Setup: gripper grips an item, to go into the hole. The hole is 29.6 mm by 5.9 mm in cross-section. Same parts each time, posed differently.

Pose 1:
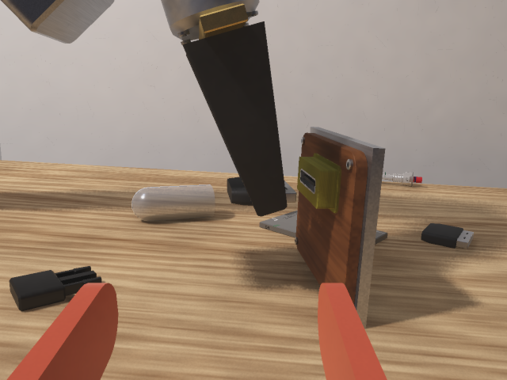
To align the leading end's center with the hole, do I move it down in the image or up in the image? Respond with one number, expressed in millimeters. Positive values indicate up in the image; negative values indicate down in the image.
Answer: +5.3
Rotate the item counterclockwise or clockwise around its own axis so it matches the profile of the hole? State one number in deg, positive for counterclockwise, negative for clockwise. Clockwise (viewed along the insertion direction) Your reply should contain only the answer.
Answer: 0
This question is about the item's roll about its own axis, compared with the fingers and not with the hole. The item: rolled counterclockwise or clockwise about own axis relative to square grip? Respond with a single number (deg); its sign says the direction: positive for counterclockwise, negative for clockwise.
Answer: 0
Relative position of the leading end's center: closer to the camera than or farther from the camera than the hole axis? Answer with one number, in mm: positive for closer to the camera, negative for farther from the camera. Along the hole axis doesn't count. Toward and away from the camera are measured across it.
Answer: -0.9
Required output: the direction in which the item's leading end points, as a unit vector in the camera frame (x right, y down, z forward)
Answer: [0.99, 0.01, 0.14]
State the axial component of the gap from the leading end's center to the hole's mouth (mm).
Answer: 8.9 mm

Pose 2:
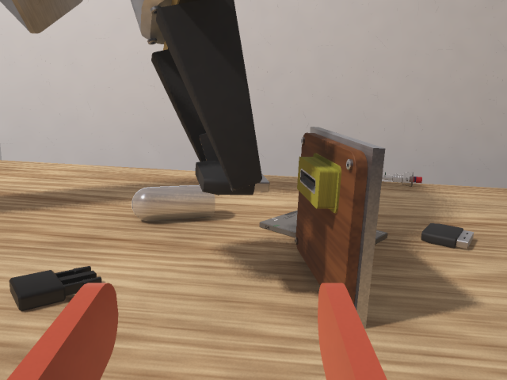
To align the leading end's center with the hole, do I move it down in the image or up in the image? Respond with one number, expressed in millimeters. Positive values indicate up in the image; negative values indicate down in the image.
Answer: -1.0
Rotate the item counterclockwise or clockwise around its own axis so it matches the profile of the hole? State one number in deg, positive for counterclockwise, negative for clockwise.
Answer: +6
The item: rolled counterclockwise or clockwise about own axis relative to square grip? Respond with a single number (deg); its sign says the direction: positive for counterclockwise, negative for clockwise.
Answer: -23
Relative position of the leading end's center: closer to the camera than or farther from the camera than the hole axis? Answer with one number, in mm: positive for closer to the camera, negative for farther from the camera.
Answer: +1.9
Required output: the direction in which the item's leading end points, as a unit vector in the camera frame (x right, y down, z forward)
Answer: [0.96, 0.02, 0.27]
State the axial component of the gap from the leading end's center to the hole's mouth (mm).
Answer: 24.0 mm

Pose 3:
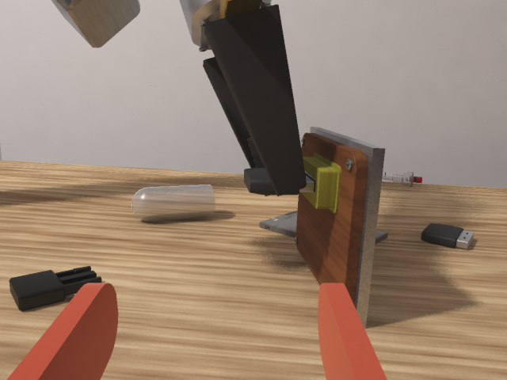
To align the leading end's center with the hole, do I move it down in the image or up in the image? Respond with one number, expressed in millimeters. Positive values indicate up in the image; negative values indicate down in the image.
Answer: +0.3
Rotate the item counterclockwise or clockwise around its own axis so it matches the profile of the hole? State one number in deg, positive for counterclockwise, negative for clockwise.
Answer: 0
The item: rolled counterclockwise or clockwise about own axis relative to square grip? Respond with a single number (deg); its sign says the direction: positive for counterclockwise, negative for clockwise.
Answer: -14
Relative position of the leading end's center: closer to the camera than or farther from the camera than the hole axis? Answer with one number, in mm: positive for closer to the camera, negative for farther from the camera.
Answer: 0.0
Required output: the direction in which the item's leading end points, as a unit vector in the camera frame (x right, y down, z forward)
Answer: [0.99, 0.01, 0.13]
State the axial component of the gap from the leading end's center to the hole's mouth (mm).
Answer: 0.2 mm
